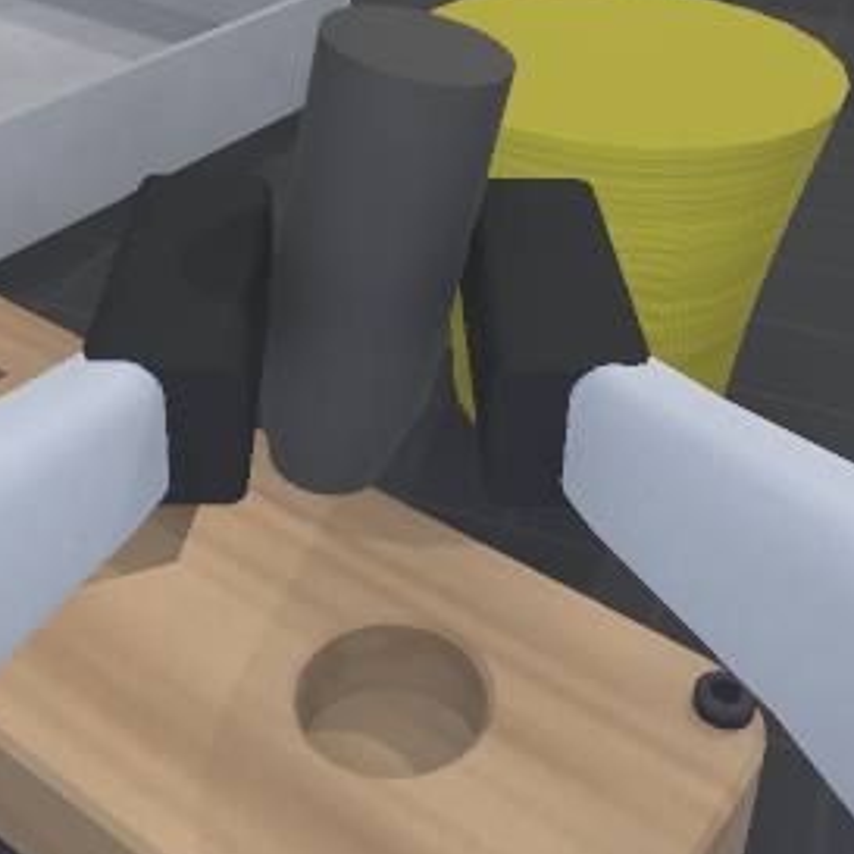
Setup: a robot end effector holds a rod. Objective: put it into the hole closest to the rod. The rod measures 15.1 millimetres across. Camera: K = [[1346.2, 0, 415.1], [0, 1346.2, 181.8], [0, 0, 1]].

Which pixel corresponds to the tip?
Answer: [324, 458]
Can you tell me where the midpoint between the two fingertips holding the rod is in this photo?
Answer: [367, 236]
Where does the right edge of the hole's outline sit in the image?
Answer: [488, 691]
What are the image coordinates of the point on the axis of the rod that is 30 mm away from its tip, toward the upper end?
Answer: [392, 156]
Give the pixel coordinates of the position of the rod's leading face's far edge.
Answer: [326, 424]
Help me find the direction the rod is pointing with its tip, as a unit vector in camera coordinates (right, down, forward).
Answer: [-0.21, 0.88, 0.43]
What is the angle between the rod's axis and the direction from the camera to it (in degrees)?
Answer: 52.1 degrees
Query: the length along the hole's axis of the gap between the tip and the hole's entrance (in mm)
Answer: 29.7 mm
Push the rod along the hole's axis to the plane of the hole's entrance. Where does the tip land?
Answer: [324, 701]
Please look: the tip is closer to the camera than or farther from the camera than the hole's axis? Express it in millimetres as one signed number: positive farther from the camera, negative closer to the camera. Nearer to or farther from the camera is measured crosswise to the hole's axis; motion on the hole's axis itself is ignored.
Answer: -1.3
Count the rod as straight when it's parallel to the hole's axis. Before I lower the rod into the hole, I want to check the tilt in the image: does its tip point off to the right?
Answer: No
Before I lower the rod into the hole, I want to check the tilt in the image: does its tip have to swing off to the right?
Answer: Yes
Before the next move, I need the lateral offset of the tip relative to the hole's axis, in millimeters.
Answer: 6.7 mm
